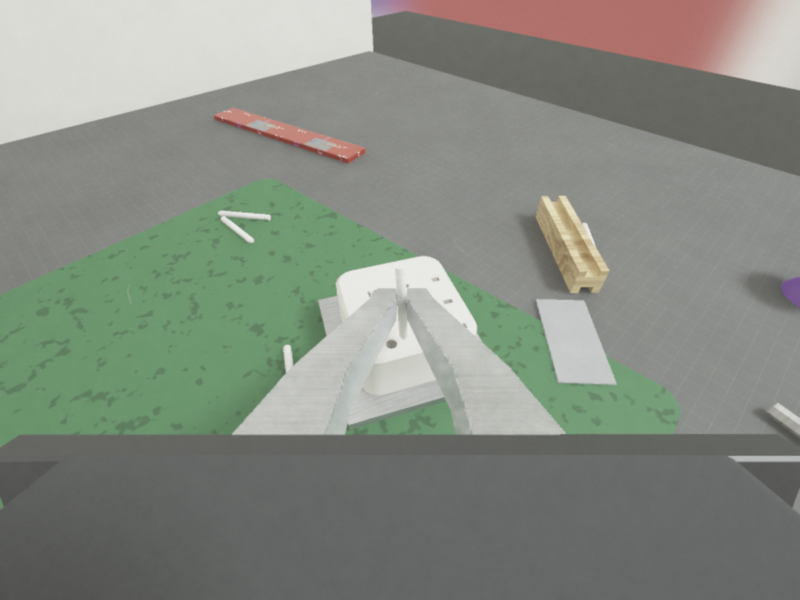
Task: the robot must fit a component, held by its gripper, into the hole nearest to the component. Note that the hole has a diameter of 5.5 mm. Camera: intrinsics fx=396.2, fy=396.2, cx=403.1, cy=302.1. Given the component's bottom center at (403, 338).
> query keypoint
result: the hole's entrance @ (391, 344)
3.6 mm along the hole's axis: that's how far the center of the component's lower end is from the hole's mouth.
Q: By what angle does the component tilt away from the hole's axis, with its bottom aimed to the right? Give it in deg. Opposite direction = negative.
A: 2
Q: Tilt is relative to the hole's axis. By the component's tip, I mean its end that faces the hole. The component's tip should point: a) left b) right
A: a
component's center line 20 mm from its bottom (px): (402, 308)
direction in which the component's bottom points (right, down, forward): [0.03, 0.72, 0.69]
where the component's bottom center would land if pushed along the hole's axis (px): (403, 343)
